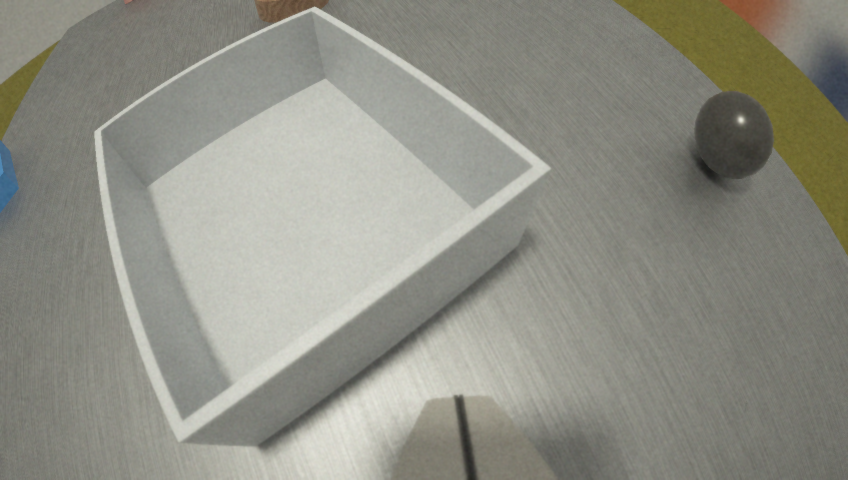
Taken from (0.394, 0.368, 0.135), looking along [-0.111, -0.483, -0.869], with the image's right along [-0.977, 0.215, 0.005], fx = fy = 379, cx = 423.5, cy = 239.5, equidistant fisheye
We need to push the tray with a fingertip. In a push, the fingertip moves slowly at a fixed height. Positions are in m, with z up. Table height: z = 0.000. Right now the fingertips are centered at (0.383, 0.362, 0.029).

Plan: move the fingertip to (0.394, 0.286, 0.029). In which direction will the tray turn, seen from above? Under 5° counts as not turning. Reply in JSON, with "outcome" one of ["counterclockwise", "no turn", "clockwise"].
{"outcome": "counterclockwise"}

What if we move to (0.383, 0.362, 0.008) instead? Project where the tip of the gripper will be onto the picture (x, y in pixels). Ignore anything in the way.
(452, 412)

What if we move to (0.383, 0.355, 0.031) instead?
(452, 382)
